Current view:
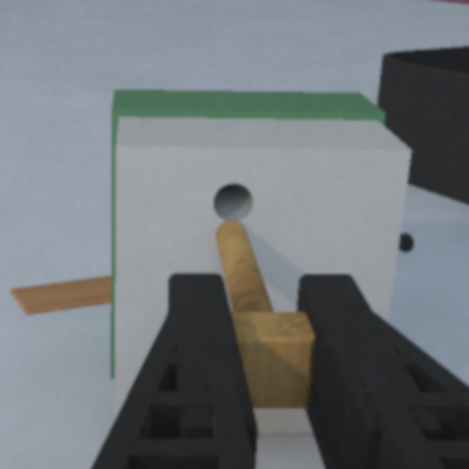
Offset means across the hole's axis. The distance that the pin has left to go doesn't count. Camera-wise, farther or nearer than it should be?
Farther

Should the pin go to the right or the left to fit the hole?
It should go to the right.

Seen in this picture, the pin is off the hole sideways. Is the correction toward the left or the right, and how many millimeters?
Toward the right, 2.0 mm
